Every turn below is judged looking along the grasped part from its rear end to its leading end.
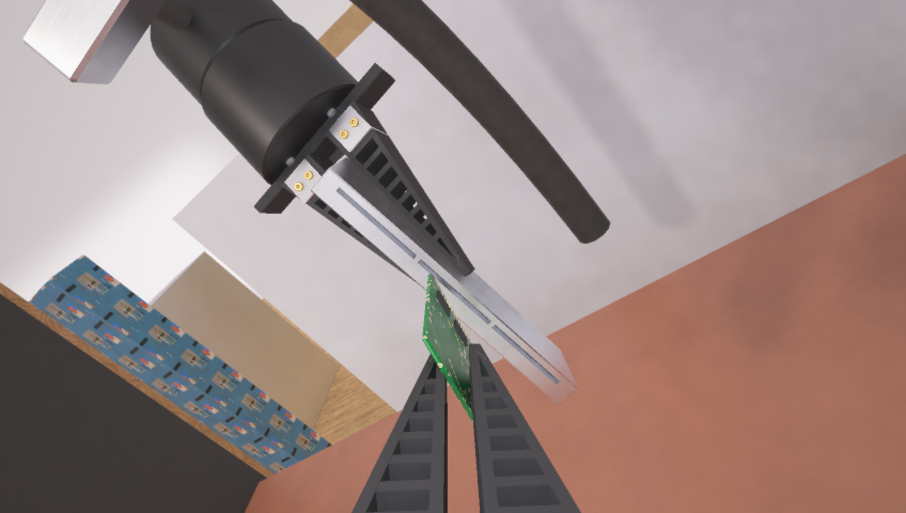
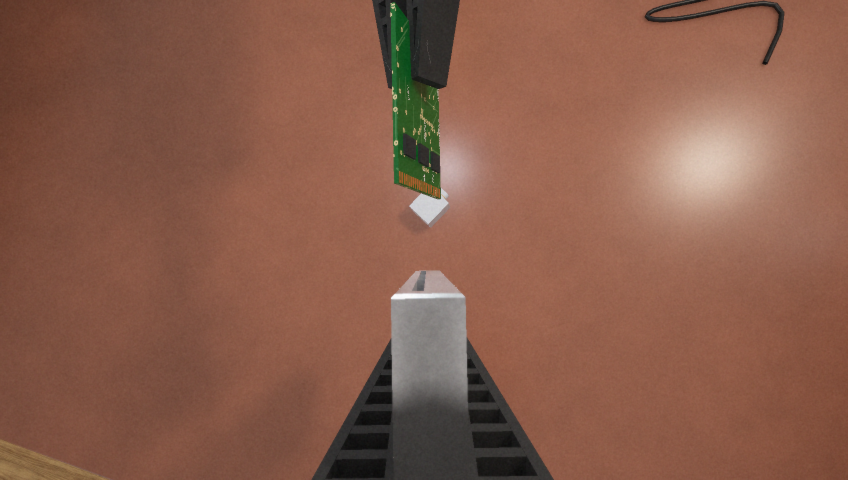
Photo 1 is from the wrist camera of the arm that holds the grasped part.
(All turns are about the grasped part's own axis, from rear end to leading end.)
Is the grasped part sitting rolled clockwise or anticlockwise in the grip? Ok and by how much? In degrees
Anticlockwise, 25.8°
